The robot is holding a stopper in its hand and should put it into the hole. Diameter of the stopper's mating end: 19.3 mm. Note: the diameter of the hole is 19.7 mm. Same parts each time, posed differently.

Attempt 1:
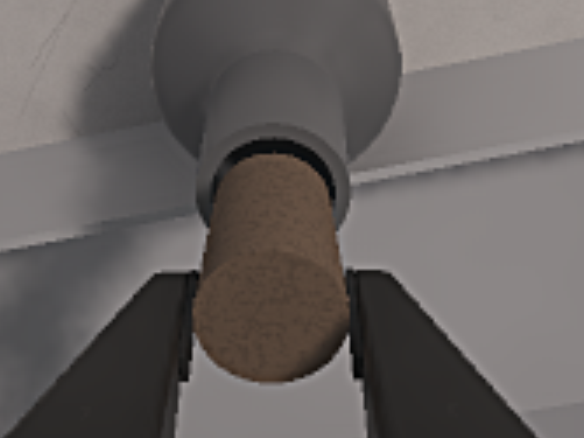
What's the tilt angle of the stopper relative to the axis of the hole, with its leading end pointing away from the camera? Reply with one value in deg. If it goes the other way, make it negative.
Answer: 0
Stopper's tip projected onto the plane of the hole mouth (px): [272, 193]

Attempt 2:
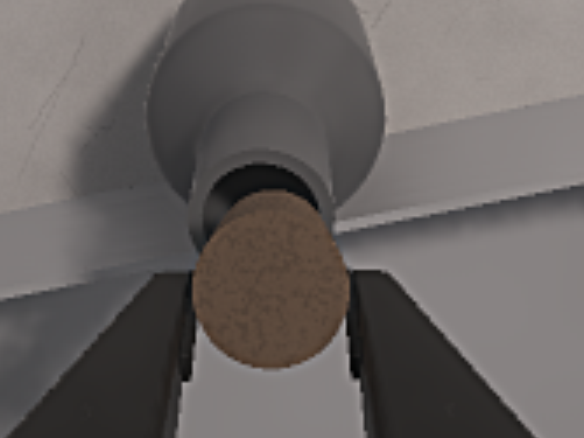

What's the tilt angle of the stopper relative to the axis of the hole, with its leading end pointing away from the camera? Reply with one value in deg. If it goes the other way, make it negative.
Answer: 15
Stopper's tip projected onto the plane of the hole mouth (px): [273, 217]

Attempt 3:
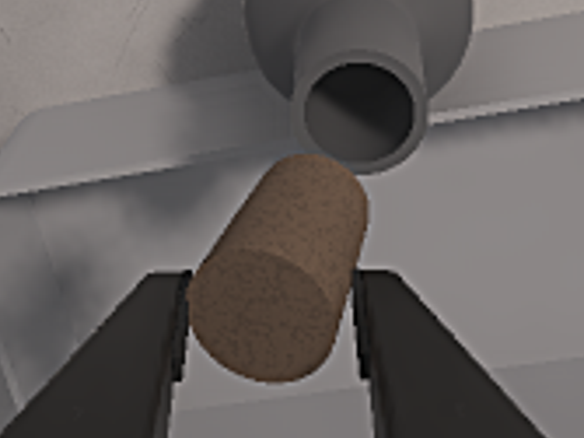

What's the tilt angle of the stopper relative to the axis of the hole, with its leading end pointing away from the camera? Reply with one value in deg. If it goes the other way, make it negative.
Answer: -1
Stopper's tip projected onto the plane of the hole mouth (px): [318, 124]

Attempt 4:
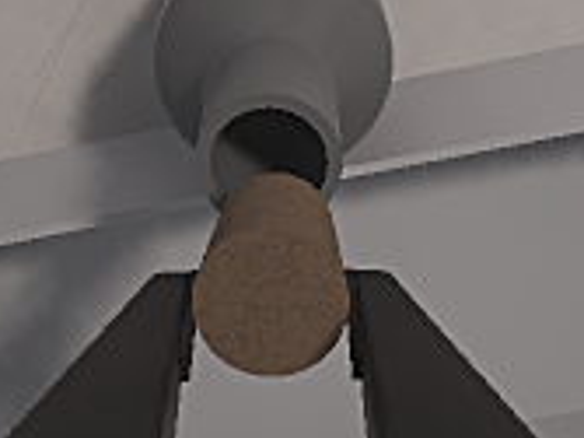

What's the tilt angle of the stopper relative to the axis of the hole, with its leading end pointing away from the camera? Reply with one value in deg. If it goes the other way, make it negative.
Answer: 9
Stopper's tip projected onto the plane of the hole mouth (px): [277, 191]

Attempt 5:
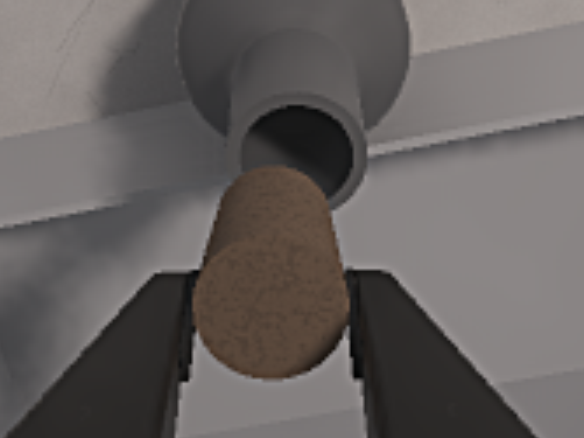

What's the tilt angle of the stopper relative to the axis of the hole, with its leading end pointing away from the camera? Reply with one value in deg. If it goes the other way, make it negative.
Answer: 8
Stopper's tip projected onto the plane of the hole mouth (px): [274, 160]

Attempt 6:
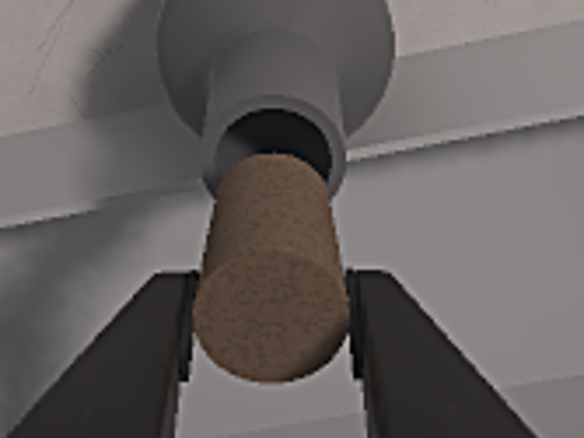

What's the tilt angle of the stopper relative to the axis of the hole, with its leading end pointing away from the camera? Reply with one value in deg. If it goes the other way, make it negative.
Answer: 0
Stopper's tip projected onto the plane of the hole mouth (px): [273, 162]

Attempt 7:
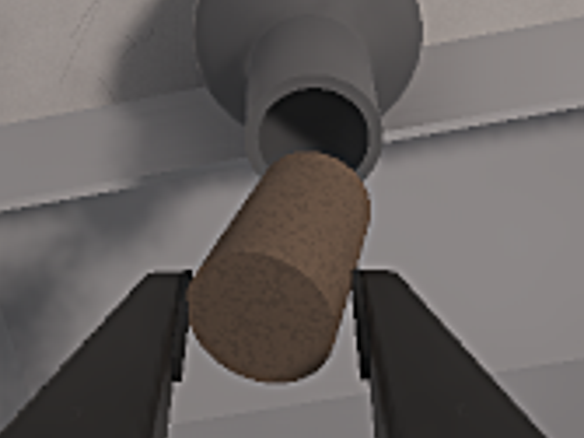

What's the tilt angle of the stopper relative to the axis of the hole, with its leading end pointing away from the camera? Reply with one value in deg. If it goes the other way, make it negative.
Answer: -1
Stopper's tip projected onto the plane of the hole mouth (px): [310, 129]
